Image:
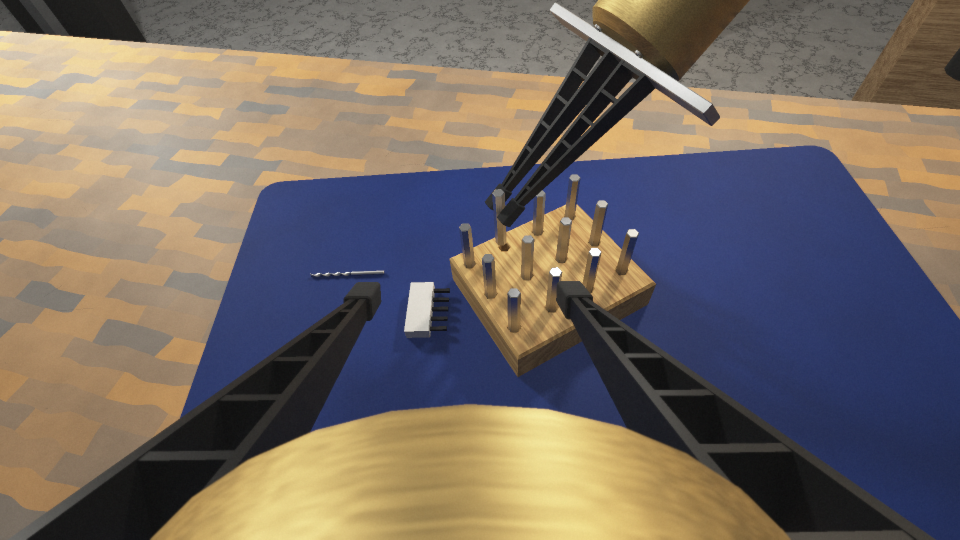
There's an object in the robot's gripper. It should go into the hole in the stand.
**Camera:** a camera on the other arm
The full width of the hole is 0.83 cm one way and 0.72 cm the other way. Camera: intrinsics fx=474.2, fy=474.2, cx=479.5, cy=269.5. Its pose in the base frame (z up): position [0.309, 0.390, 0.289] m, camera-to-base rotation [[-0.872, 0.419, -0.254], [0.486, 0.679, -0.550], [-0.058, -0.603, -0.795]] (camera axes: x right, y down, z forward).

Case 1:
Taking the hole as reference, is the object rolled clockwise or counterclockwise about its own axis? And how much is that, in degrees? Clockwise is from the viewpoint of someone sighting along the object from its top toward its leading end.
Unclear from this view: probably between 15 degrees clockwise and 14 degrees counterclockwise. A closer look or another angle would help.
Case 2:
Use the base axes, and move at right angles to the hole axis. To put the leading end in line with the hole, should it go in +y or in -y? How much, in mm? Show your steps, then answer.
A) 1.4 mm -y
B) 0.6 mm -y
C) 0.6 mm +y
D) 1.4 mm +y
Move right ≈ 2.2 mm, along [-0.87, 0.49, 0.00]
Move away from the camera ≈ 2.8 mm, along [-0.49, -0.87, 0.00]
y: 2.2 × 0.49 + 2.8 × -0.87 = -1.4 mm
Answer: A
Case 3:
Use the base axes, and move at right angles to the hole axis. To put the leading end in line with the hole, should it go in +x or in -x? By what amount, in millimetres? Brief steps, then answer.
Move right ≈ 2.2 mm, along [-0.87, 0.49, 0.00]
Move away from the camera ≈ 2.8 mm, along [-0.49, -0.87, 0.00]
x: 2.2 × -0.87 + 2.8 × -0.49 = -3.3 mm
Answer: 3.3 mm -x
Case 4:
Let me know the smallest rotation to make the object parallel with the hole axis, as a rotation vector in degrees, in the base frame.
[0, -1, 0]
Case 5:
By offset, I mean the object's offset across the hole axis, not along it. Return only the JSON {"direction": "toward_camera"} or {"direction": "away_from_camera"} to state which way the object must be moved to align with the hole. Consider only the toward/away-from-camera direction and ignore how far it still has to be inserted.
{"direction": "away_from_camera"}
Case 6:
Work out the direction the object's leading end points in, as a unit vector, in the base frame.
[-0.01, 0.00, -1.00]
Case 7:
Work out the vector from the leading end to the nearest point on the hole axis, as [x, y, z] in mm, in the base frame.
[-3.3, -1.4, 0.0]
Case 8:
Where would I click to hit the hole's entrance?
(504, 247)
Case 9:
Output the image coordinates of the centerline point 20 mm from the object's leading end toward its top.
(500, 222)
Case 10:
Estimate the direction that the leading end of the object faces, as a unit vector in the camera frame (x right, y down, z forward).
[0.07, 0.60, 0.80]
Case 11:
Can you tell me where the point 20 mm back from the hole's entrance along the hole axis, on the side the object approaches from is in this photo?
(503, 228)
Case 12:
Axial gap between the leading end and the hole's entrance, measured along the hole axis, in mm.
9.0 mm
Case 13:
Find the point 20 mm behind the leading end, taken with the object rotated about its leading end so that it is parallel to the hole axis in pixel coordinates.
(500, 222)
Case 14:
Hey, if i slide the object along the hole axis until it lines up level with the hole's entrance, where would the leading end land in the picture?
(501, 250)
